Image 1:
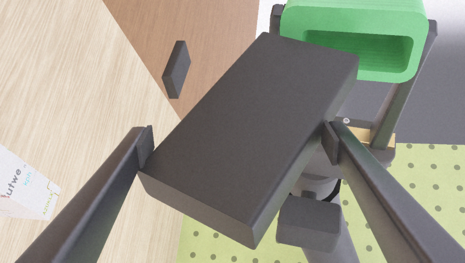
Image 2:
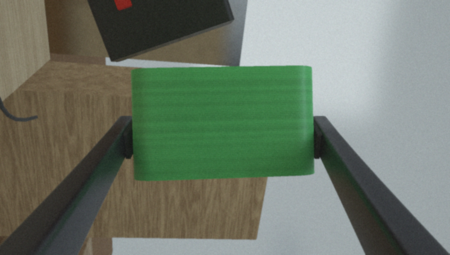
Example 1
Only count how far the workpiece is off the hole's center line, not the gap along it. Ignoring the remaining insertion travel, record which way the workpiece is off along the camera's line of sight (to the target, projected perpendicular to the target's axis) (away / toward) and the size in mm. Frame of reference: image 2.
Away, 1.6 mm

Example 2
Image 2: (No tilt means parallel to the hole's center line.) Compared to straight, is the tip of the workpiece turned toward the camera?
No

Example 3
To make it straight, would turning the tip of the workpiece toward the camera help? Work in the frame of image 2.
Yes

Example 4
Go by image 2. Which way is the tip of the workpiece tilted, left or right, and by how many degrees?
Right, 18 degrees

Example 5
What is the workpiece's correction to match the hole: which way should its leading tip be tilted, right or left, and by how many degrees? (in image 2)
Left, 18 degrees

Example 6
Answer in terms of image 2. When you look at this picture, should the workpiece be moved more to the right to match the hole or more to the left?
right

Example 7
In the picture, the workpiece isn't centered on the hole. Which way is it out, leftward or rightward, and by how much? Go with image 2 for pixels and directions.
Leftward, 20.1 mm

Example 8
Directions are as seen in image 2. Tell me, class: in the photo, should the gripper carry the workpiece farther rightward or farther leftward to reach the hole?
It should carry it farther rightward.
